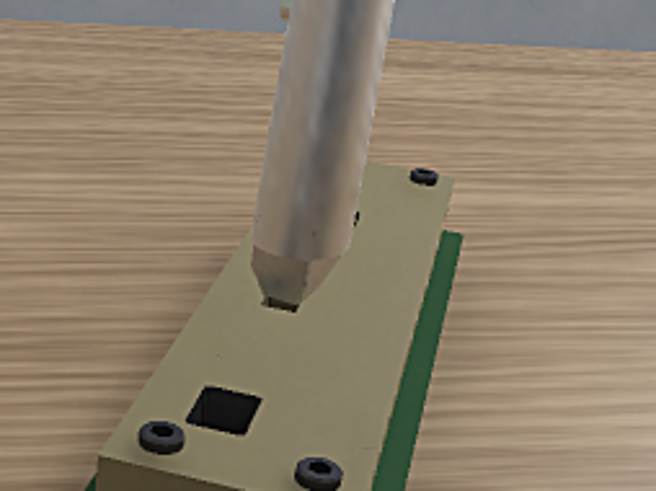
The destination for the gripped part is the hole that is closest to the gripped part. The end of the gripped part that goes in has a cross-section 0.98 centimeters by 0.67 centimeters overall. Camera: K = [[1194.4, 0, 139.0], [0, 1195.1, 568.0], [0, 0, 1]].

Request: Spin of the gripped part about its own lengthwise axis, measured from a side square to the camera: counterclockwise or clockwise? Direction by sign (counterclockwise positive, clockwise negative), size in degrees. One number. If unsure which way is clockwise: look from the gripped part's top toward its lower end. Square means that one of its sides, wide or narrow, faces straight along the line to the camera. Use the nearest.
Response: -20
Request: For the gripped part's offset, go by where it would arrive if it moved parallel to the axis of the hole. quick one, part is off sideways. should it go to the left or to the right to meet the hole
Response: to the left
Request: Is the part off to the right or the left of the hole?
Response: It's off to the right.
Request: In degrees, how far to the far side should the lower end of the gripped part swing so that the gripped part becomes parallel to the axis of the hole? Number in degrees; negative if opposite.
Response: 0
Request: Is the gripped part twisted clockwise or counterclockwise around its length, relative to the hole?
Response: clockwise
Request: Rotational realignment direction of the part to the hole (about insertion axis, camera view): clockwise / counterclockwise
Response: counterclockwise
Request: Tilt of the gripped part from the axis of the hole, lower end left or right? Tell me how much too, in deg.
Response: 0 degrees
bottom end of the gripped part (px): (291, 291)
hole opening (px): (224, 409)
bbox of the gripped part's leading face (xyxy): [261, 277, 319, 305]
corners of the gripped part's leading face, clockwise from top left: (261, 294), (285, 277), (319, 288), (297, 305)
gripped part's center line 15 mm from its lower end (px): (316, 151)
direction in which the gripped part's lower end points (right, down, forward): [-0.09, 0.80, 0.59]
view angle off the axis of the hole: 62 degrees
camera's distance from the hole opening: 14.1 cm
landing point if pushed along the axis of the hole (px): (267, 419)
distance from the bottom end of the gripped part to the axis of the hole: 5.2 mm
